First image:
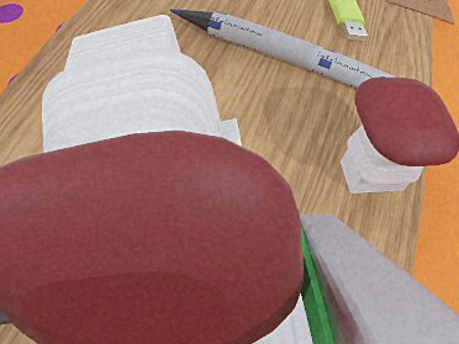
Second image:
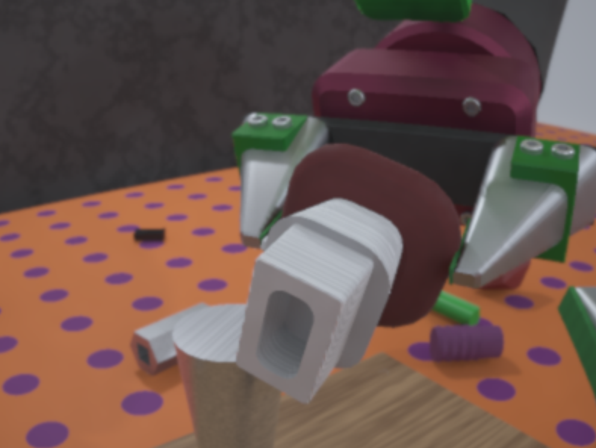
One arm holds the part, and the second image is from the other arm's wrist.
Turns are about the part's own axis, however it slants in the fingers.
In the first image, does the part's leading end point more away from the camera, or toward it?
away

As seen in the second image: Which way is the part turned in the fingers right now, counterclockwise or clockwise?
clockwise

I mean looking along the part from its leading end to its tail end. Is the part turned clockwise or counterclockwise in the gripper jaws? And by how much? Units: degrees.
clockwise, 17 deg

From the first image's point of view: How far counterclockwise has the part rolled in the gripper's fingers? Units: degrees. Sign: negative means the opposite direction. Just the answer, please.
17
